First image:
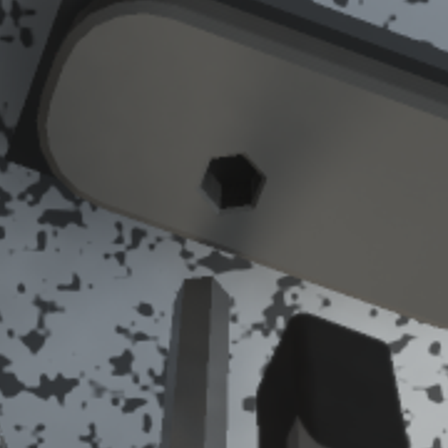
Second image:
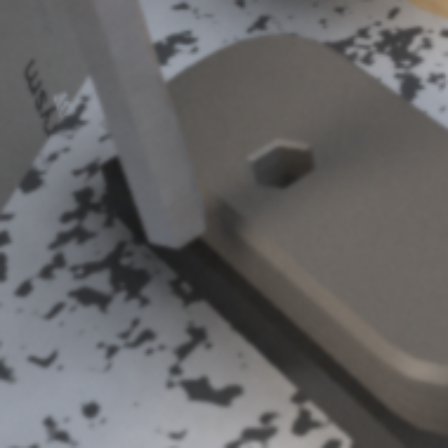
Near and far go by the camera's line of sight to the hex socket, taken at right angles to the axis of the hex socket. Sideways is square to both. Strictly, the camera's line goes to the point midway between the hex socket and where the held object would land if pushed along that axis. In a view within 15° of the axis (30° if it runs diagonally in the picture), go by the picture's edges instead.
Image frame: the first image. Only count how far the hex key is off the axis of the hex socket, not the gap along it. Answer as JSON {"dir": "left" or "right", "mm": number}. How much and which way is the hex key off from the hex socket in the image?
{"dir": "left", "mm": 3}
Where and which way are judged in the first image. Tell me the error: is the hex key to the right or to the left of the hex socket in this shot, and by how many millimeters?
To the left, 3 millimeters
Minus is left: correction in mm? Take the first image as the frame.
3 mm
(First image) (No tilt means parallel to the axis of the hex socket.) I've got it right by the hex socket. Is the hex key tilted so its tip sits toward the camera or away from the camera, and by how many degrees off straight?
Tip toward the camera, 1.8°
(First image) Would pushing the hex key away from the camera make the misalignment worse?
Yes
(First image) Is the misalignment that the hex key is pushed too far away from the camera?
Yes
